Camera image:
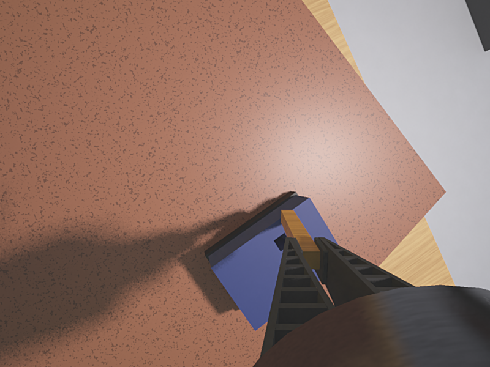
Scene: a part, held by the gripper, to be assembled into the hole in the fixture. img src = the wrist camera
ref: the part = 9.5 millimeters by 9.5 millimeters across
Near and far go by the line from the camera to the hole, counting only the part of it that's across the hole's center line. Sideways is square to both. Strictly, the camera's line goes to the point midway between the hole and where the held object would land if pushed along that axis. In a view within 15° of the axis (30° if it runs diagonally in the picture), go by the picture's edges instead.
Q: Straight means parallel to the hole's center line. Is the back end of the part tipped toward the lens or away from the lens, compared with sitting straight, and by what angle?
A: Toward the lens, 7°
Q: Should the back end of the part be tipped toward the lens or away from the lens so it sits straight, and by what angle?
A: Away from the lens, 7°
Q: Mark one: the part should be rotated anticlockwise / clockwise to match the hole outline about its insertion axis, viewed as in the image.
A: anticlockwise
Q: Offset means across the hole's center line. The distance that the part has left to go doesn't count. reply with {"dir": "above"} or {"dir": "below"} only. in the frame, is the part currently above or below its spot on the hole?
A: {"dir": "above"}
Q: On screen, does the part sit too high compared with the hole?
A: Yes
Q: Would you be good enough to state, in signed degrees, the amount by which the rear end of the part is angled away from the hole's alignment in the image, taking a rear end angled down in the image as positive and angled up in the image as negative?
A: +13°
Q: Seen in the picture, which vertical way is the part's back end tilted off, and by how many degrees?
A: Down, 13°
